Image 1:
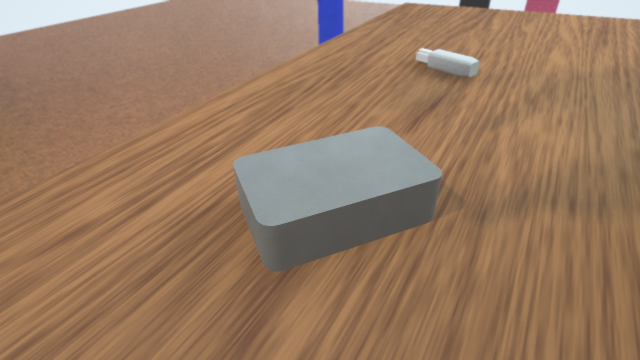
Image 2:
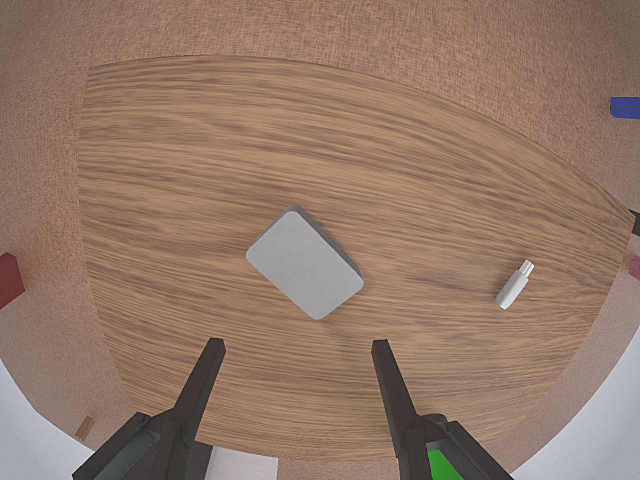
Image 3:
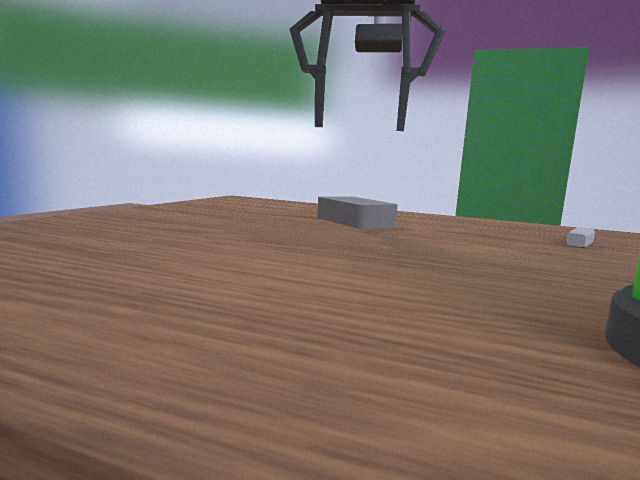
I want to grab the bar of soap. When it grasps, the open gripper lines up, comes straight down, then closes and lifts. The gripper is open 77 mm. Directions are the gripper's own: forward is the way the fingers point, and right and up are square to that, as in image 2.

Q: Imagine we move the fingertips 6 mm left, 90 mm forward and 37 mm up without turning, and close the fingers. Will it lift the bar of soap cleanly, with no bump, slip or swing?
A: No

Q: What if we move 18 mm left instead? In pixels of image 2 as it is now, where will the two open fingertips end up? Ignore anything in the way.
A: (194, 342) and (337, 348)

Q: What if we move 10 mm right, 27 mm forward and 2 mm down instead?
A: (252, 319) and (379, 318)

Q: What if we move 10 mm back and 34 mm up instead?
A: (204, 301) and (384, 302)

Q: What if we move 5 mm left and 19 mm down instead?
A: (224, 368) and (359, 371)
